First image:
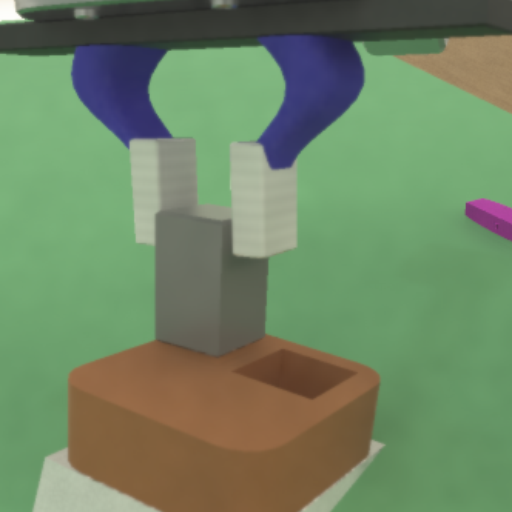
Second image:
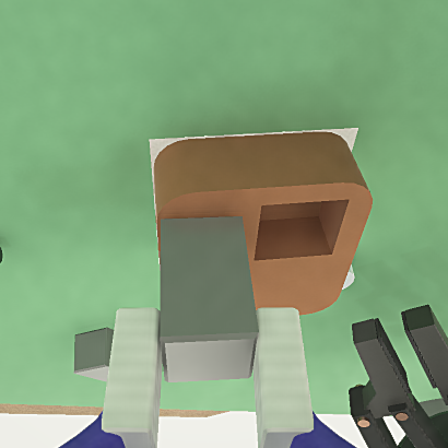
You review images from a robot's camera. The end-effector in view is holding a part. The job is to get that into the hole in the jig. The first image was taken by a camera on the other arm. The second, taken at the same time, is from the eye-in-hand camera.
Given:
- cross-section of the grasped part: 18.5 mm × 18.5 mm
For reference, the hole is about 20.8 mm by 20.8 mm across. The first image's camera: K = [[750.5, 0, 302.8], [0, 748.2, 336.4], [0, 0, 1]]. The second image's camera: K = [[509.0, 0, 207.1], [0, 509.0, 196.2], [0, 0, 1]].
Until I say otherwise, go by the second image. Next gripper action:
Swing the part's back end 3° right, pivoting on its tip. Move the part 24 mm right and 5 mm away from the camera. Then slide it straight in.
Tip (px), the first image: (210, 341)
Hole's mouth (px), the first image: (296, 372)
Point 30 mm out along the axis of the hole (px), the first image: (311, 240)
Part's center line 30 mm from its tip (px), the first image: (214, 215)
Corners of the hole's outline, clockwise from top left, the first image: (231, 371), (282, 348), (358, 372), (312, 399)
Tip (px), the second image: (201, 240)
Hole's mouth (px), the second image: (299, 231)
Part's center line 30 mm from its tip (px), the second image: (208, 357)
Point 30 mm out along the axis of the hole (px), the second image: (333, 343)
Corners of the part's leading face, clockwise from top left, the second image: (164, 218), (237, 216), (234, 260), (167, 263)
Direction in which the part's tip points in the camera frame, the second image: [-0.06, -0.72, 0.70]
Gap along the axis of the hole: 1 mm
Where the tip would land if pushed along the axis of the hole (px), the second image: (200, 238)
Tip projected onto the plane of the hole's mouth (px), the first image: (210, 343)
